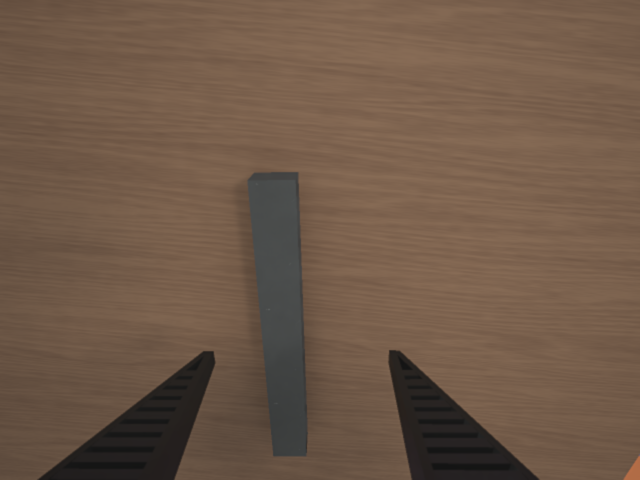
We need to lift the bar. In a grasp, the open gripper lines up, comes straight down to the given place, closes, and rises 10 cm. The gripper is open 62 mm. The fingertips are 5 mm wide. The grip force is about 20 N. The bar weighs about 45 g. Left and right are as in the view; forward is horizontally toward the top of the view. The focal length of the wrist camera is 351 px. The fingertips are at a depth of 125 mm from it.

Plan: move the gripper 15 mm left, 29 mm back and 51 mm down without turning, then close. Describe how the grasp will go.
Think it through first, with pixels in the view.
Open fingertips: (221, 333) and (340, 332)
Their height above the table: 8 mm
Way in: clear.
The fingers overlap it by 8 mm from their tips.
Width at the pads: 19 mm
Once gripped, the pads press on it head-on.
Weight: about 45 g
Center of mass: (284, 334), 1 mm horizontally from the middle of where it's gripped
The pads can hold that.
Answer: It's held firmly, and lifts cleanly.

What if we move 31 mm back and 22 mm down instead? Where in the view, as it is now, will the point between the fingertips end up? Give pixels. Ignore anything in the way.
(305, 376)

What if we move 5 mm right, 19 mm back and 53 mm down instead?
(318, 314)
